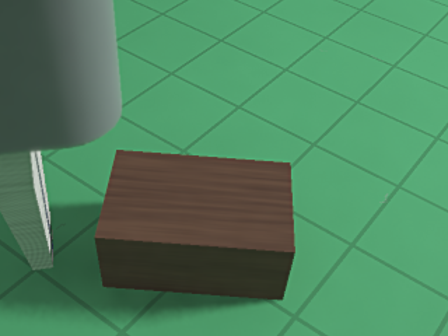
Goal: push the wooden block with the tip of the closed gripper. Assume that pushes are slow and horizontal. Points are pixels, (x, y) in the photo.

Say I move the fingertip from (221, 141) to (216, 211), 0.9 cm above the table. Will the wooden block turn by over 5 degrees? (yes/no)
yes
